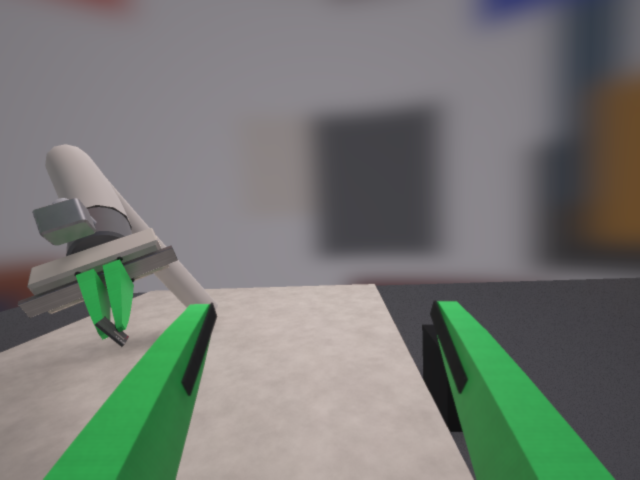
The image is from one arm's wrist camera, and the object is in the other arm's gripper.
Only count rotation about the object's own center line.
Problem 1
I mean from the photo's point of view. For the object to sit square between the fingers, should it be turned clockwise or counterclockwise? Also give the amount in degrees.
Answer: 21° clockwise
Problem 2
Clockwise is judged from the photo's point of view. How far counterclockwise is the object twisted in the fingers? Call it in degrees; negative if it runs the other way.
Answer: 21
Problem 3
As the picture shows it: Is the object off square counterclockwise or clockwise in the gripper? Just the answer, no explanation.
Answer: Counterclockwise
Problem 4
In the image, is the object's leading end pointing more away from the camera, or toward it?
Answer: Toward
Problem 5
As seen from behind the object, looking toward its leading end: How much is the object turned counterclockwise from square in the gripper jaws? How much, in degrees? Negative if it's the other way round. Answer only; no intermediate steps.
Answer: -21
